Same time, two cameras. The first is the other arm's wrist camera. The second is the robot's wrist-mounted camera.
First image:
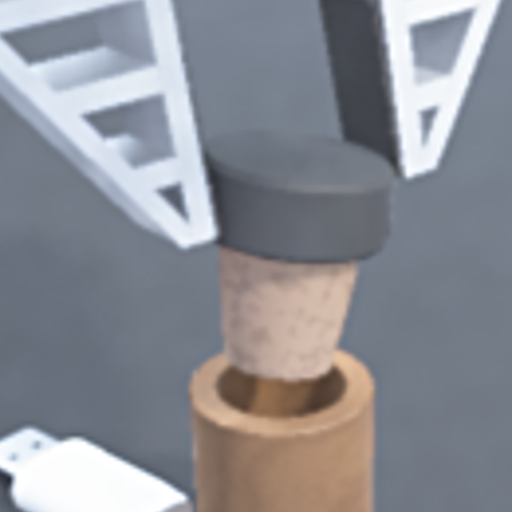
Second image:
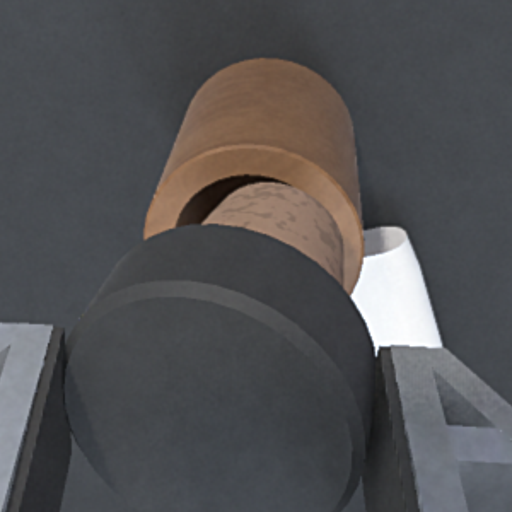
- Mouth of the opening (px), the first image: (281, 384)
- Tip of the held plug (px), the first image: (278, 358)
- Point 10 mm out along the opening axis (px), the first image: (280, 328)
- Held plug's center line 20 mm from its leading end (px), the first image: (290, 233)
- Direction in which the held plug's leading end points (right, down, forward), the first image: [-0.14, 0.88, 0.45]
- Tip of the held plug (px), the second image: (276, 243)
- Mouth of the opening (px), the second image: (252, 248)
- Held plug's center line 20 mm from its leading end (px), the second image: (234, 346)
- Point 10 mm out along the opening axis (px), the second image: (246, 288)
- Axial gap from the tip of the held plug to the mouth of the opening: 8.5 mm
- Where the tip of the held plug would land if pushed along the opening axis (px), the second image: (279, 211)
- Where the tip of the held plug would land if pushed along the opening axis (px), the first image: (279, 405)
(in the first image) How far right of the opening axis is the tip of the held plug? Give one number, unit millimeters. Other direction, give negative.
-0.4
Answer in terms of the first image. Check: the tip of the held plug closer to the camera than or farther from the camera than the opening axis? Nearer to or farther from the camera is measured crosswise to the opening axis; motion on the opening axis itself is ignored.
Closer
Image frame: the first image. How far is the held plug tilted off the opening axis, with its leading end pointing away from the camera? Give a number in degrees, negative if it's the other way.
-8
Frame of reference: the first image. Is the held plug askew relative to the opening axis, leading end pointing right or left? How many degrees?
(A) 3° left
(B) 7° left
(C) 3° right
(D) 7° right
B
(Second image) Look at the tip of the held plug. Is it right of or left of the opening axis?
Right
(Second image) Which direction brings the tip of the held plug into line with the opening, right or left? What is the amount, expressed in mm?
3.0 mm left
